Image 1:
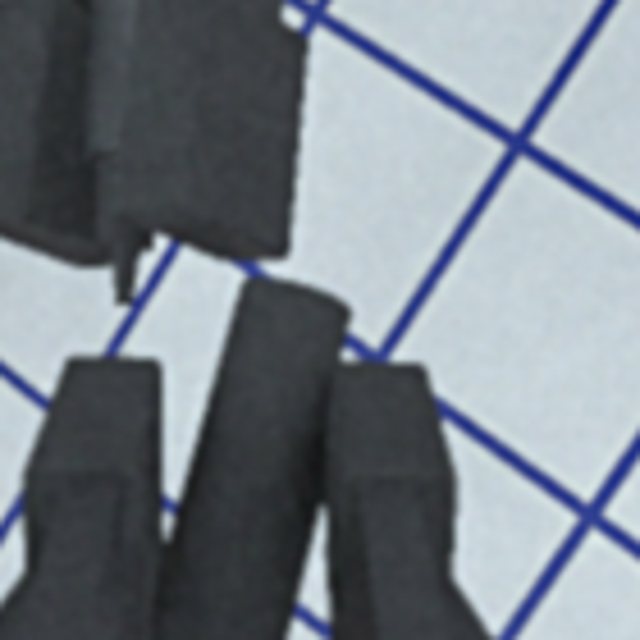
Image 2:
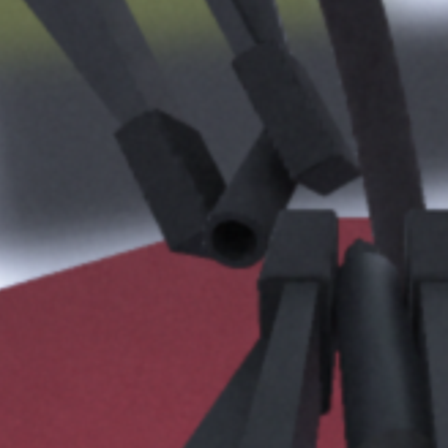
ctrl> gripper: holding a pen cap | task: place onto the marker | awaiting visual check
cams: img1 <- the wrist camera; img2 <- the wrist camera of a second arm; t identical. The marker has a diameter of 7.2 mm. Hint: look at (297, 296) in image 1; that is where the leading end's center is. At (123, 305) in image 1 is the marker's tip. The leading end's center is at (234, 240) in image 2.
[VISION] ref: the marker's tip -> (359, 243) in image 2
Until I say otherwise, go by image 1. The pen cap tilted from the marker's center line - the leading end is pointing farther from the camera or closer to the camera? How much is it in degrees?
0°
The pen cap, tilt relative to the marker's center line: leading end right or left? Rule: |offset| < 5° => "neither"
right
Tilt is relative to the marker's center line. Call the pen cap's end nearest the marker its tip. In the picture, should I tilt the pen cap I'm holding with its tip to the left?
Yes
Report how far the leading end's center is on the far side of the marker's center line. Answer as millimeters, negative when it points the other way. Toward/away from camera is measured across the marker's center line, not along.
-12.8
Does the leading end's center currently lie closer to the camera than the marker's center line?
yes
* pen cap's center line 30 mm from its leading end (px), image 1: (219, 577)
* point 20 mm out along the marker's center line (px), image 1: (115, 483)
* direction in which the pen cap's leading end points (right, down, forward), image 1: [0.25, -0.93, 0.27]
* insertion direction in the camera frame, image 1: [0.01, -0.97, 0.25]
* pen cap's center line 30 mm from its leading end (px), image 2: (272, 170)
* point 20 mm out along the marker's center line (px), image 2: (353, 206)
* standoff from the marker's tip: 1.6 mm
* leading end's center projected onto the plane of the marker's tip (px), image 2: (233, 244)
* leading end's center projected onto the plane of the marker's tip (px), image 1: (297, 281)
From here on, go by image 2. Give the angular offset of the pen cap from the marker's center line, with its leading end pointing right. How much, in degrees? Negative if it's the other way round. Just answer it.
-11
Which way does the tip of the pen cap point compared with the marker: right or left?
Left
